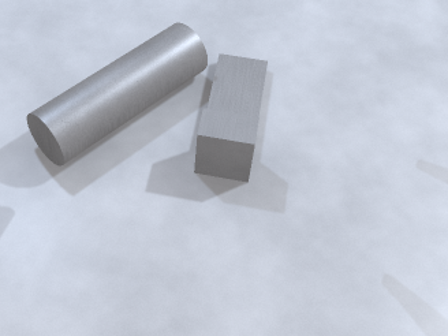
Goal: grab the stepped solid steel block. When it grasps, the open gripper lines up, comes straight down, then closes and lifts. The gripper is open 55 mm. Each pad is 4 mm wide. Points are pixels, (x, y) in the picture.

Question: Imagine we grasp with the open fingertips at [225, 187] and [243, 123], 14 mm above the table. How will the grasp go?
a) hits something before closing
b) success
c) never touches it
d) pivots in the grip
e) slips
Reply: b
